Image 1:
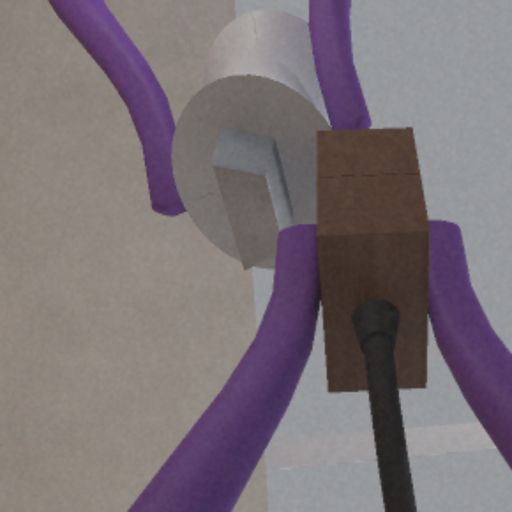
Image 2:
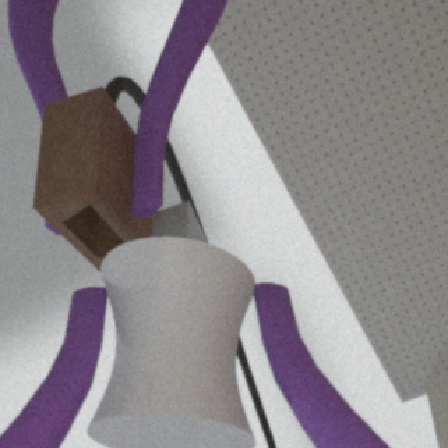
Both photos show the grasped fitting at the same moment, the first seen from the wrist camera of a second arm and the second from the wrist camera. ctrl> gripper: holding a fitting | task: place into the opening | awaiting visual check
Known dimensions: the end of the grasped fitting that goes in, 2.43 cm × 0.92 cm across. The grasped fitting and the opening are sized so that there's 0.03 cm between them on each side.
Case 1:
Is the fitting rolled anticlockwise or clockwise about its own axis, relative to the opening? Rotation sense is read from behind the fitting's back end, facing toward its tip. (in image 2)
Clockwise
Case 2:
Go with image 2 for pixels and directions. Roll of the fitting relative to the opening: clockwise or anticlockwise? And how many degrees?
Clockwise, 8°
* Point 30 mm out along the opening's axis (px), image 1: (361, 126)
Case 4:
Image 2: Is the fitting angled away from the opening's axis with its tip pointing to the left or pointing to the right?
Right
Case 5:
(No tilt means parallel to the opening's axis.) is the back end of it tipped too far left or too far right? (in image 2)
left
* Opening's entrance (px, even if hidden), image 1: (367, 205)
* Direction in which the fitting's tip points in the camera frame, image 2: [0.03, -0.92, 0.38]
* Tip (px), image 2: (182, 227)
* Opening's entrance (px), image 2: (97, 236)
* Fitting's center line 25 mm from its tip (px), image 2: (177, 326)
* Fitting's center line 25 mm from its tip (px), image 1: (267, 153)
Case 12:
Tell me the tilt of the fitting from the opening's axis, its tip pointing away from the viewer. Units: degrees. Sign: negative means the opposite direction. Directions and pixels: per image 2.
-4
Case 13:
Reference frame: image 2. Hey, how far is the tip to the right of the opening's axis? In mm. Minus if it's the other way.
19.9
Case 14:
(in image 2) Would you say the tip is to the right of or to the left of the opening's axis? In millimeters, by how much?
Right, 19.9 mm
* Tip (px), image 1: (252, 217)
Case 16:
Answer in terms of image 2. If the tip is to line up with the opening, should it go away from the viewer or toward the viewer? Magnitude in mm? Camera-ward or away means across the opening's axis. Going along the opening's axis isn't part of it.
Away, 7.3 mm
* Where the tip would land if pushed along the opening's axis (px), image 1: (251, 220)
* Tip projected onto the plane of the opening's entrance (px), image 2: (182, 223)
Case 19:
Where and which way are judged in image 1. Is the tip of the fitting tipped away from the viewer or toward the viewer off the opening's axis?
Toward
